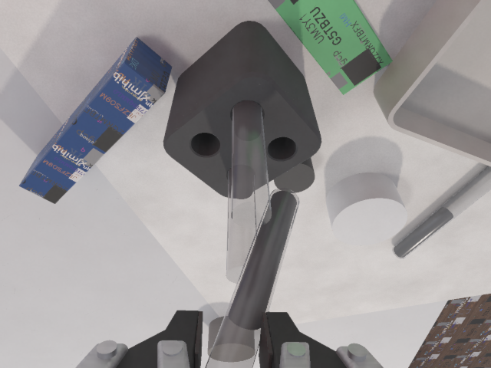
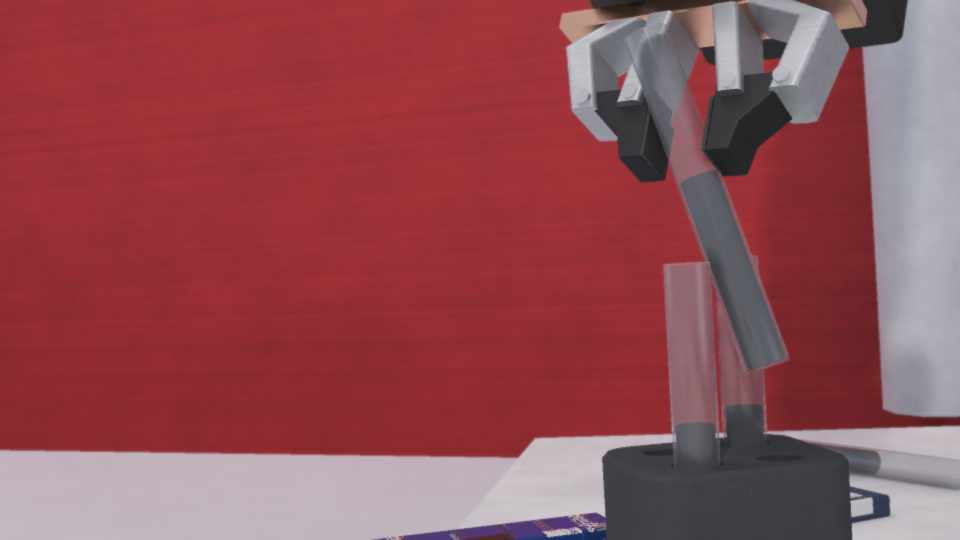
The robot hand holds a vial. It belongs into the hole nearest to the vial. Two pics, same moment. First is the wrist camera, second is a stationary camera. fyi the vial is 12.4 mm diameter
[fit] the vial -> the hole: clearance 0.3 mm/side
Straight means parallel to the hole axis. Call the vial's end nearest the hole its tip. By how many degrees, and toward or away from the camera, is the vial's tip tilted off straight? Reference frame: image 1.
5 degrees, away from the camera.

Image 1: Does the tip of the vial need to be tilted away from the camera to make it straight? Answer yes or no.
no

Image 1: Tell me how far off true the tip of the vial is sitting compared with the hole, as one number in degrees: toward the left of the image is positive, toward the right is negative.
-18°

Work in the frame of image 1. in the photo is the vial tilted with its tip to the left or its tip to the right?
right

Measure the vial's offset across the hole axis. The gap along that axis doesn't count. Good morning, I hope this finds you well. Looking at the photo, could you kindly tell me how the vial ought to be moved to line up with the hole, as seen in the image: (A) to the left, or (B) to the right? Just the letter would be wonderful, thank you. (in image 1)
B

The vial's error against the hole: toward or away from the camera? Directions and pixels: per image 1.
Away

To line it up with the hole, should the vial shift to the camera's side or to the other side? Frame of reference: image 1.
the camera's side

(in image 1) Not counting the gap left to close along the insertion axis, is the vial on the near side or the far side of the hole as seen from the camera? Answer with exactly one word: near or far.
far
